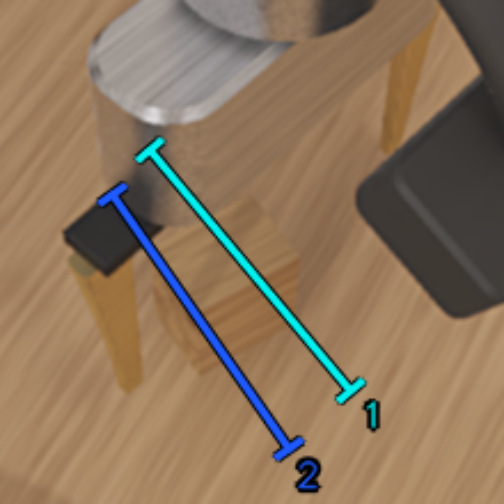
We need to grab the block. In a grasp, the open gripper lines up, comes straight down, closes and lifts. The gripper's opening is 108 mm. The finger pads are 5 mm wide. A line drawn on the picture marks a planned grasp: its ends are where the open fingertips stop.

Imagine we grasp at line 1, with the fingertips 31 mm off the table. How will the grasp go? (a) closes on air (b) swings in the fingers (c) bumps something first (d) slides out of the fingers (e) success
e
